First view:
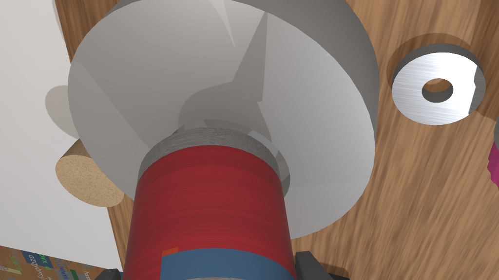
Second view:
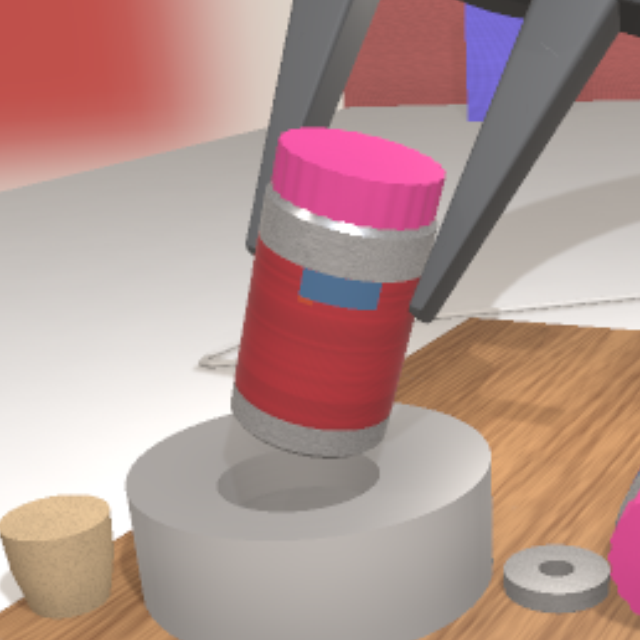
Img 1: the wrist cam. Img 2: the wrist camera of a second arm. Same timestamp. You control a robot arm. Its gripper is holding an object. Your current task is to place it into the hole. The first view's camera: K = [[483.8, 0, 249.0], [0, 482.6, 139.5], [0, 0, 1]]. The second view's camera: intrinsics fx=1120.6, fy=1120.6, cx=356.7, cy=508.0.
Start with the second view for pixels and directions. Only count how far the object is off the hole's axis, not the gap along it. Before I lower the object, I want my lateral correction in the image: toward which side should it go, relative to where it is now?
The left.
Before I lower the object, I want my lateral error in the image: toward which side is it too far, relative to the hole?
The right.
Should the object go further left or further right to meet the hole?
left
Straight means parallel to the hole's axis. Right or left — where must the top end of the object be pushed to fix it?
It must be pushed to the left.
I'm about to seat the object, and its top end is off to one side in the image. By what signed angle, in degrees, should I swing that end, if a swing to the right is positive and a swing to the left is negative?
-15.0°
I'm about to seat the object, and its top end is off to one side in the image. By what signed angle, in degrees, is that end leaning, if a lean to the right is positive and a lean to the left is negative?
15.0°
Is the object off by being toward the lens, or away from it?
Away from the lens, 9.6 mm.
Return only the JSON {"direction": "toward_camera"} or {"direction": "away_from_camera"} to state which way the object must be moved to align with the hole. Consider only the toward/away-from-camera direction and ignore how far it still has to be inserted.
{"direction": "toward_camera"}
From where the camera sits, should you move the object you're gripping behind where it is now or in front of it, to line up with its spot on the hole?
In front
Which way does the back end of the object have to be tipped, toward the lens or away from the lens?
Away from the lens
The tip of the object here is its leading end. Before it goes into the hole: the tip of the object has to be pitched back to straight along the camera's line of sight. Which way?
Toward the lens
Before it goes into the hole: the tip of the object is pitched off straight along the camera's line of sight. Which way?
Away from the lens
